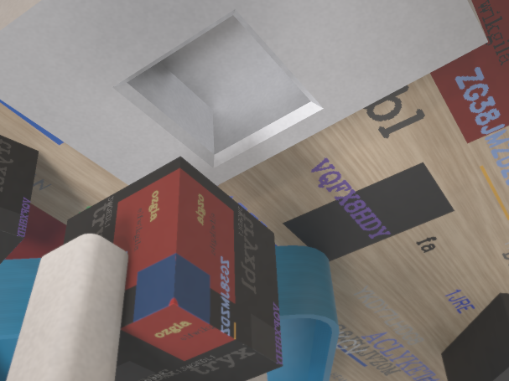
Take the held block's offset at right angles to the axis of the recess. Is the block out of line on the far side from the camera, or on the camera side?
On the far side from the camera, 4 mm.
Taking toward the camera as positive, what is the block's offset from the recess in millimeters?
-4 mm
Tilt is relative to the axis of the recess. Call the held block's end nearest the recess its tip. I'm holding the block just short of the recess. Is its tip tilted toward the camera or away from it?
Away from the camera.
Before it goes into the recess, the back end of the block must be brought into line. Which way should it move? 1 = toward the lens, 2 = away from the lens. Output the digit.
2
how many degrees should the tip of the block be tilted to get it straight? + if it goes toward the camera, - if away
+2.0°
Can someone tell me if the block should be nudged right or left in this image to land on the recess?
It should be nudged right.
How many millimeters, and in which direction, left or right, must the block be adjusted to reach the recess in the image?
9 mm, right
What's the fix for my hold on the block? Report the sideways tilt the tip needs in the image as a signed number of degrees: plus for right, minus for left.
-1.7°
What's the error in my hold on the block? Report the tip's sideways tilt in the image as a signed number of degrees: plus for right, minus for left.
1.7°
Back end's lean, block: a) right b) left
b
